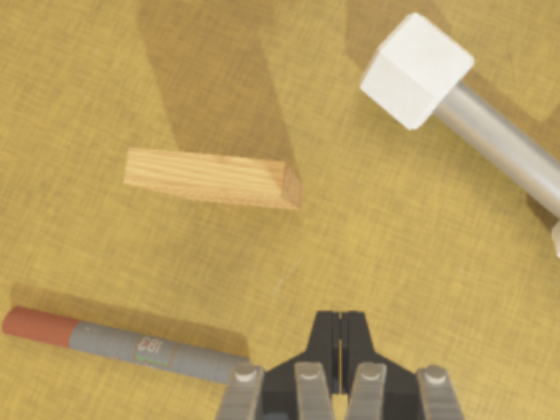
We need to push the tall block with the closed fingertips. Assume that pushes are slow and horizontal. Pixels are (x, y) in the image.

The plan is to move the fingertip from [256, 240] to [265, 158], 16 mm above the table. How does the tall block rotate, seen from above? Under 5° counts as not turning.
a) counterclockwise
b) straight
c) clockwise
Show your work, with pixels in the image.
In the image, it goes mostly up.
The center of mass is at [231, 184]. Projected to the push's height, it's at [243, 190].
The push's line passes right of the center of mass.
Pushing up, right of the center of mass, turns it counterclockwise.
Answer: a
